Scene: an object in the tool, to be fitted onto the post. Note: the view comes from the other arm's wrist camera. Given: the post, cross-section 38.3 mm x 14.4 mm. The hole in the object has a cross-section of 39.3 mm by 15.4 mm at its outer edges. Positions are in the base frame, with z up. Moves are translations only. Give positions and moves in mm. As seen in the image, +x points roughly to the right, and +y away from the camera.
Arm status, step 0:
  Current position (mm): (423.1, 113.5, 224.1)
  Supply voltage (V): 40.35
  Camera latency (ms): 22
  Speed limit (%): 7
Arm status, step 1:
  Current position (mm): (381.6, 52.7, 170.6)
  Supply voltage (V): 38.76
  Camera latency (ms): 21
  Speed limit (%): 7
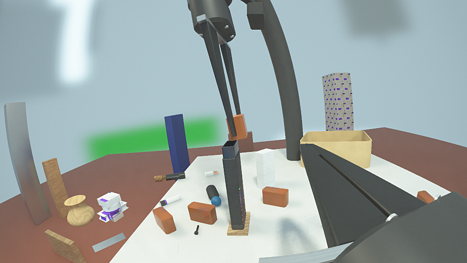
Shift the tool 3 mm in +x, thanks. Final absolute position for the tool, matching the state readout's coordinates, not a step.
(384.6, 52.7, 170.6)
